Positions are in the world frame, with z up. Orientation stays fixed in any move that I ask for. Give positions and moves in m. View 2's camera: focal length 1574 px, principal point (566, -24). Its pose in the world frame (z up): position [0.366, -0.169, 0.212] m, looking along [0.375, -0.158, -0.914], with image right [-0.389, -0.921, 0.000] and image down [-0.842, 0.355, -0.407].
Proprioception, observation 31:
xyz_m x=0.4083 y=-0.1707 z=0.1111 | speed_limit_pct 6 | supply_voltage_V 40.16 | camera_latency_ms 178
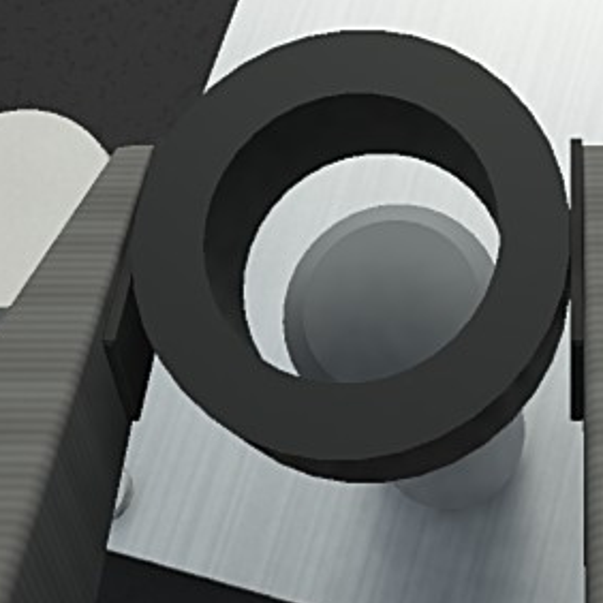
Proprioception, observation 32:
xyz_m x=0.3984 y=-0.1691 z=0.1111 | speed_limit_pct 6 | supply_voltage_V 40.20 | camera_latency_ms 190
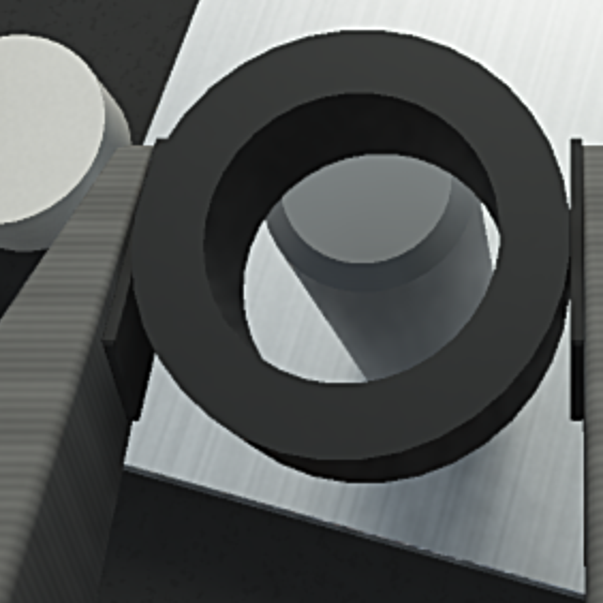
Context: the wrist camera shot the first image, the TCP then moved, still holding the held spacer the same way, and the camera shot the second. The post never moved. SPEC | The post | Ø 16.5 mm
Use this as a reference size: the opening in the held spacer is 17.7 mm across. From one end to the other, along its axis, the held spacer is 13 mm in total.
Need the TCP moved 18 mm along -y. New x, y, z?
x=0.3984 y=-0.1871 z=0.1111
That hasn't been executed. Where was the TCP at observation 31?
x=0.4083 y=-0.1707 z=0.1111
